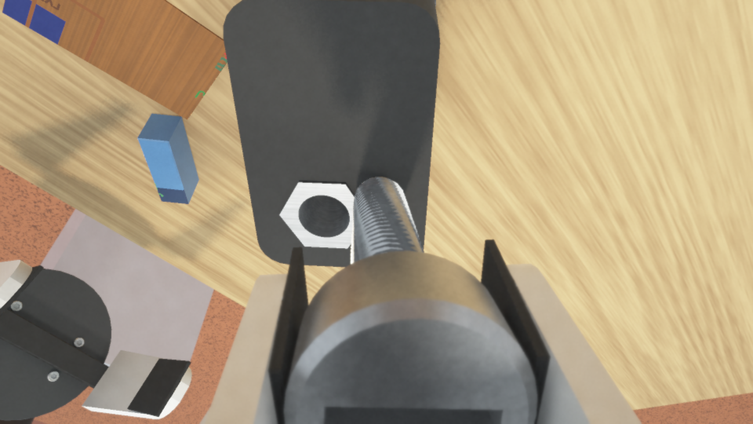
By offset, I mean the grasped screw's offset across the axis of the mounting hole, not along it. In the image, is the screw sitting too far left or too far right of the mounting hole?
Right
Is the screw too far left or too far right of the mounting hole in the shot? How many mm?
Right, 16.1 mm
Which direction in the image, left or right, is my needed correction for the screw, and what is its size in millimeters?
Left, 16.1 mm
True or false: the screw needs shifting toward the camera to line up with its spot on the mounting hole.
False
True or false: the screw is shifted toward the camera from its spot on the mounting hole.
True
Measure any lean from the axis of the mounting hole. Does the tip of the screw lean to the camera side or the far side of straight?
It leans to the far side, by 19°.
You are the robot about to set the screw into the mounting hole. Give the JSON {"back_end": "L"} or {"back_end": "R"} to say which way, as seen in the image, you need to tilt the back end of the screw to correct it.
{"back_end": "L"}
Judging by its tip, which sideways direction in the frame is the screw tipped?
Left
